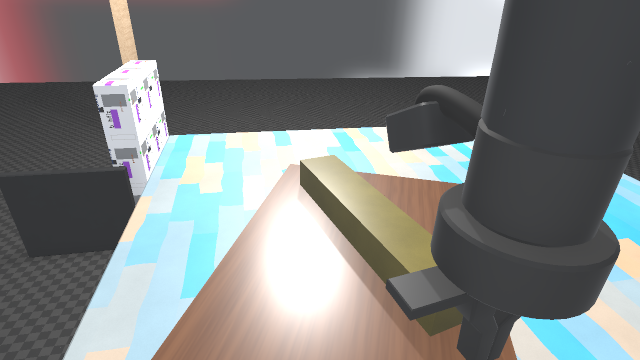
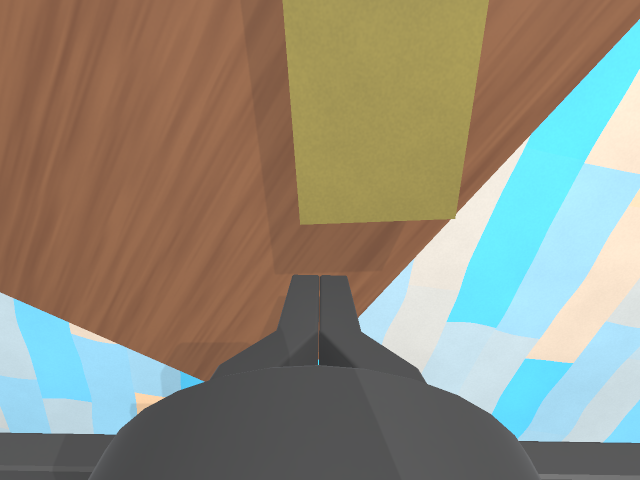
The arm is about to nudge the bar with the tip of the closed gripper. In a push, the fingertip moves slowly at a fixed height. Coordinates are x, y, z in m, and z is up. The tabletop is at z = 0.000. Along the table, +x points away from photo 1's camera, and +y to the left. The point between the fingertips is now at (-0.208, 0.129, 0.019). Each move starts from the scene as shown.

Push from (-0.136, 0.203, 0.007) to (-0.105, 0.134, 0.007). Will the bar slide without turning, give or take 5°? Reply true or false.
false

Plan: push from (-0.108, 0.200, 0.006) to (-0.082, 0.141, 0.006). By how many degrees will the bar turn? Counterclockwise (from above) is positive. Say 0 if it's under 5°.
28

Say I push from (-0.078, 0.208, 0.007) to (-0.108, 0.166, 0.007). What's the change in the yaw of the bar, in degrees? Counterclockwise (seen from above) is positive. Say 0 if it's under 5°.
8
